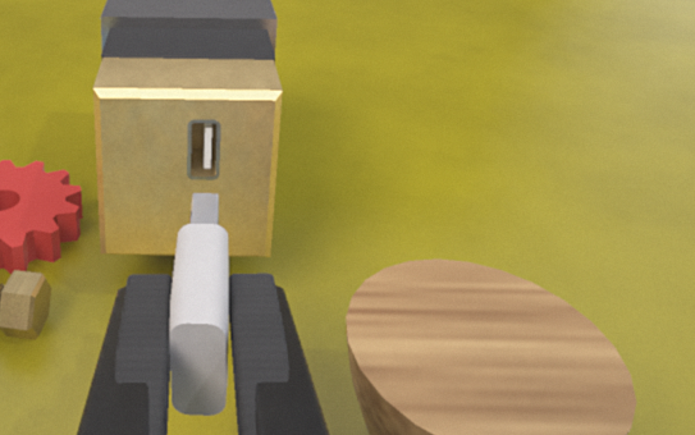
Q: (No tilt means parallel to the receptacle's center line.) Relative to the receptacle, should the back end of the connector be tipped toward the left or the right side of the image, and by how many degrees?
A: Toward the right side, 2.7 degrees
